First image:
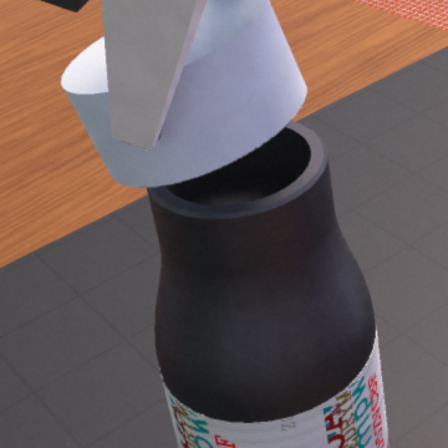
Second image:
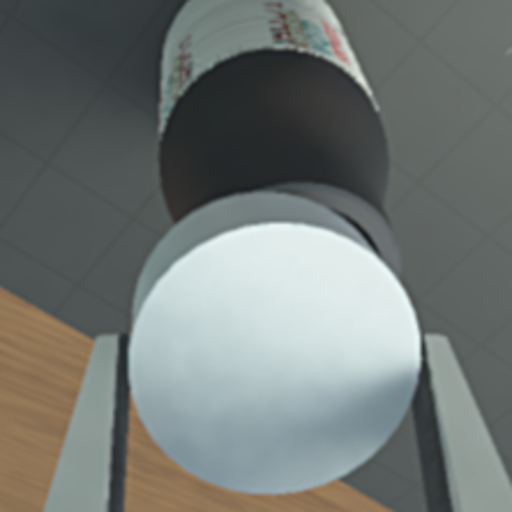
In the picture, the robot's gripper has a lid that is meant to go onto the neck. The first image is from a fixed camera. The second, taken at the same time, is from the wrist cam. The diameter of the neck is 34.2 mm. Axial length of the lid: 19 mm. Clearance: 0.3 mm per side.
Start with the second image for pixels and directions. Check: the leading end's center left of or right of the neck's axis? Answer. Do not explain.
Left

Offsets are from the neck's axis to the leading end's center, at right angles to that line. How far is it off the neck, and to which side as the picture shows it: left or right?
6.0 mm to the left

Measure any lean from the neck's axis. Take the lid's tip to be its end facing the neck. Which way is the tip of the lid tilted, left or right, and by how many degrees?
Left, 4 degrees

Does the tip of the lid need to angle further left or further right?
Further right

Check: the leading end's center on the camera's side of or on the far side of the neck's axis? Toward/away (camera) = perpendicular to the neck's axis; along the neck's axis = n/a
Camera's side

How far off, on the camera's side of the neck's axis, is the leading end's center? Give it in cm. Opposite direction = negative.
+0.24

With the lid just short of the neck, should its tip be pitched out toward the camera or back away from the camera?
Out toward the camera

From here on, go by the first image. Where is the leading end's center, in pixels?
[209, 127]

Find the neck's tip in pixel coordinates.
[236, 161]

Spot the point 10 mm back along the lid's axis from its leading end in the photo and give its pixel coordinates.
[185, 79]

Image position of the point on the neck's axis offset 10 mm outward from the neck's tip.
[228, 116]

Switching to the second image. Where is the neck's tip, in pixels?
[294, 281]

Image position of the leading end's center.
[260, 317]

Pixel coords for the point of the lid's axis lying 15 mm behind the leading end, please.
[272, 355]

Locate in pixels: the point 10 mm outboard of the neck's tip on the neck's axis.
[301, 318]

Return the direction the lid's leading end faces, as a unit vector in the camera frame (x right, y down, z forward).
[-0.04, -0.33, 0.94]

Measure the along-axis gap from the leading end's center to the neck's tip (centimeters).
1.16 cm

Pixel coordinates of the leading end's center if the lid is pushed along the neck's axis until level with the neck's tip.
[254, 274]

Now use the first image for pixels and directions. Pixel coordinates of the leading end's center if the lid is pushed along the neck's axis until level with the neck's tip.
[219, 180]
